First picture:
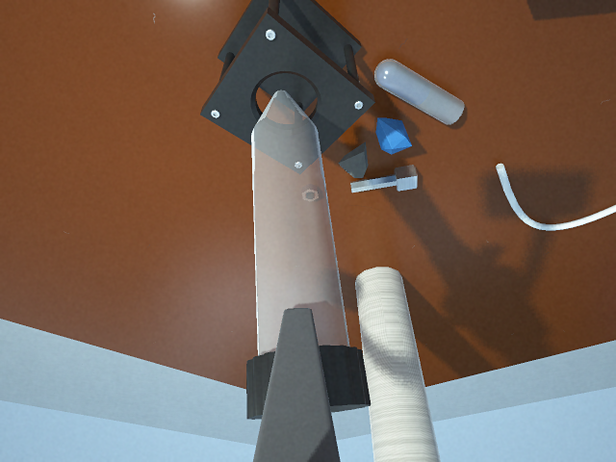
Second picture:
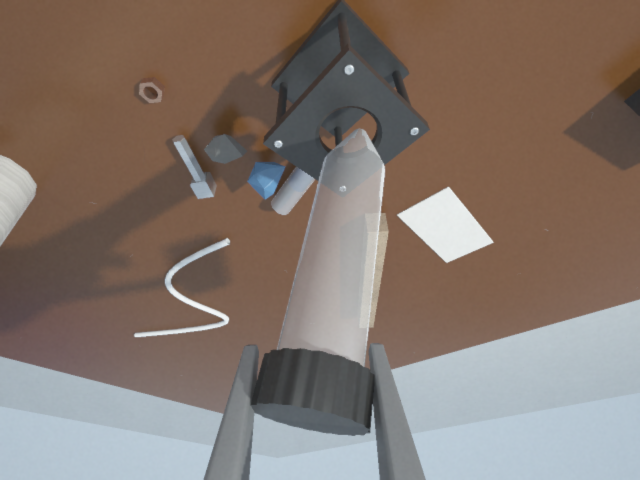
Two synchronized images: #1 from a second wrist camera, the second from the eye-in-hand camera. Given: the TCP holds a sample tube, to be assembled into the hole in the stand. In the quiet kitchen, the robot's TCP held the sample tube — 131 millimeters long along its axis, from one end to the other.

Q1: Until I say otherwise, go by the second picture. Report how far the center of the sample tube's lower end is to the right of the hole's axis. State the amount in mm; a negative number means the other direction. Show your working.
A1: Leading end at (359, 134), hole at (348, 136)
Gap along the axis ≈ 0.9 mm
Pushed straight in, it lands at (359, 133)
Its miss has a component of 11.3 px to the right
Scale that way ≈ 2.03 px/mm
Offset = 11.3 / 2.03 = 5.6 mm
Answer: 5.6
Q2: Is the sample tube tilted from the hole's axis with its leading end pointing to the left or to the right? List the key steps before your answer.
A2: Leading end at (359, 134)
50 mm back along its center line: (346, 210)
If it were straight, that would be at (370, 206)
The difference has a component of 24.4 px to the left
At about 2.45 px/mm, that's 24.4 / 2.45 = 10.0 mm
Its tail end leans asin(10.0 / 50) = 12° that way, so its leading end points to the right
Answer: Right
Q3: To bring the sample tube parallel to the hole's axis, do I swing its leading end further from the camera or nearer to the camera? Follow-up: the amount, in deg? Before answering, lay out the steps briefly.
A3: Leading end at (359, 134)
50 mm back along its center line: (346, 210)
If it were straight, that would be at (370, 206)
The difference has a component of 3.2 px further from the camera
At about 1.7 px/mm, that's 3.2 / 1.7 = 1.9 mm
Its tail end leans asin(1.9 / 50) = 2° that way, so its leading end points nearer to the camera
Answer: Further, 2 degrees
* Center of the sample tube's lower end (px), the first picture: (281, 96)
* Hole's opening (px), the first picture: (286, 105)
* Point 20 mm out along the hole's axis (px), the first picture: (285, 130)
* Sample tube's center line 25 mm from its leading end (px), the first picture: (284, 137)
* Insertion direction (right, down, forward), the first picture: [-0.02, -0.77, 0.64]
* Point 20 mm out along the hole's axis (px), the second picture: (351, 162)
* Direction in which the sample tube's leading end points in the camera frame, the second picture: [0.17, -0.80, 0.57]
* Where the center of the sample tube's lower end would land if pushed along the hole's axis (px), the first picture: (281, 95)
